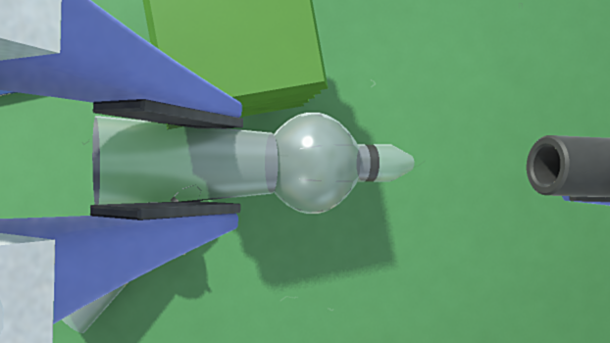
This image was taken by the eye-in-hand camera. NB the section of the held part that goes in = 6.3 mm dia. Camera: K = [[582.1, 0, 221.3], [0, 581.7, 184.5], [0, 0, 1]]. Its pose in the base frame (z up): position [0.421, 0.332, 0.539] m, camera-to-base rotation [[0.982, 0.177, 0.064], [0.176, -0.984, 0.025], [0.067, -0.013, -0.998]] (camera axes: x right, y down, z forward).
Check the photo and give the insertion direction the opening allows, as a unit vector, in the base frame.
[0.99, 0.15, -0.08]
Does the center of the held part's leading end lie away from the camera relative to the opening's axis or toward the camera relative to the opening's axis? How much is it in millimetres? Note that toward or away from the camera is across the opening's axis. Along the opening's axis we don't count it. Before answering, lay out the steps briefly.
Leading end at (410, 163), opening at (544, 165)
Gap along the axis ≈ 21.1 mm
Pushed straight in, it lands at (522, 167)
Its miss has a component of 21.8 px away from the camera
Scale that way ≈ 3.93 px/mm
Offset = 21.8 / 3.93 = 5.5 mm
Answer: 5.5 mm away
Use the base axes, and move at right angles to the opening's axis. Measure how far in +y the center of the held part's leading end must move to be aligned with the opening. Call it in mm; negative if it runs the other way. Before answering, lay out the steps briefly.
Move down in the image ≈ -0.4 mm, along [0.14, -0.99, -0.07]
Move away from the camera ≈ -5.6 mm, along [-0.09, 0.05, -0.99]
y: -0.4 × -0.99 + -5.6 × 0.05 = 0.1 mm
Answer: +0.1
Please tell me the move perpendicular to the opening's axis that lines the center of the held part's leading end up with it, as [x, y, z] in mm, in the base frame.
[0.4, 0.1, 5.6]
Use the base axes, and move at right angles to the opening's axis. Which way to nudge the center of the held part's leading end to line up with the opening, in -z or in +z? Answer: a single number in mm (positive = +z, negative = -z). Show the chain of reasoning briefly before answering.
Move down in the image ≈ -0.4 mm, along [0.14, -0.99, -0.07]
Move away from the camera ≈ -5.6 mm, along [-0.09, 0.05, -0.99]
z: -0.4 × -0.07 + -5.6 × -0.99 = 5.6 mm
Answer: +5.6
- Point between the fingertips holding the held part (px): (219, 165)
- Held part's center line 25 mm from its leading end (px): (267, 163)
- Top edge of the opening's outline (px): (546, 145)
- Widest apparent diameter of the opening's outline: 40 px
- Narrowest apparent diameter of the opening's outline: 27 px
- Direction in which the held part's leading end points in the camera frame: [0.99, -0.01, 0.13]
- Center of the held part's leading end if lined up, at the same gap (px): (426, 160)
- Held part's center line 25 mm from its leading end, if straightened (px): (268, 157)
